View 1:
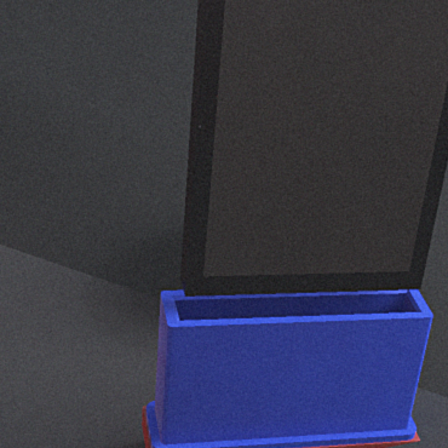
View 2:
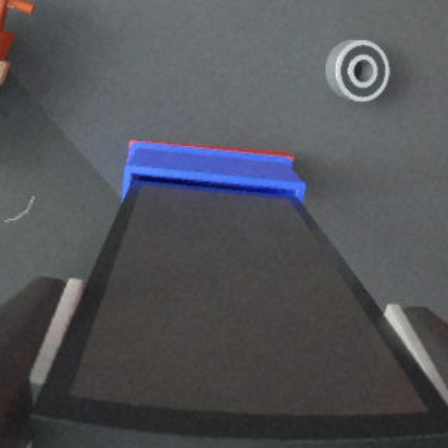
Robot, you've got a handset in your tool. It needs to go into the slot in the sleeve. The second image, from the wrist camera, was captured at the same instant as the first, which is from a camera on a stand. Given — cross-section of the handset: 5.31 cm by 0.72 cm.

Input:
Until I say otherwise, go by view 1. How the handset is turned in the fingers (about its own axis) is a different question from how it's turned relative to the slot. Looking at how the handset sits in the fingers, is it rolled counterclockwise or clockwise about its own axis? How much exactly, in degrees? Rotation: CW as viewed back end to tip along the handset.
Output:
0 deg
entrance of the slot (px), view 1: [298, 304]
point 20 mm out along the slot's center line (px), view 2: [217, 213]
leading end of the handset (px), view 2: [214, 199]
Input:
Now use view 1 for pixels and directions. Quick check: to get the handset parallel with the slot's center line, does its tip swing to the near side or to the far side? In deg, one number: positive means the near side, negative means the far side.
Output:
0
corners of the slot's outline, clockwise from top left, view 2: [132, 174], [296, 190], [292, 214], [130, 198]
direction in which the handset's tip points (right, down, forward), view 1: [-0.11, 0.84, 0.53]
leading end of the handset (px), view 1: [302, 284]
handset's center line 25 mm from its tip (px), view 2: [218, 224]
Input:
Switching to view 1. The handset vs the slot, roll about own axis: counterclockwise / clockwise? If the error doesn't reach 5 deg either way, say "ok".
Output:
ok
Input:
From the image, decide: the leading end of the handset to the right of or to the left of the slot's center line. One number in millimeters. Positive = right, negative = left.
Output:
0.3
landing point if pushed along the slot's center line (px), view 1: [299, 304]
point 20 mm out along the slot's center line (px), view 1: [309, 225]
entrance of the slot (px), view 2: [214, 195]
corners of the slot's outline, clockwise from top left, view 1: [174, 297], [406, 290], [418, 310], [179, 318]
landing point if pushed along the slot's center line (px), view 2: [213, 195]
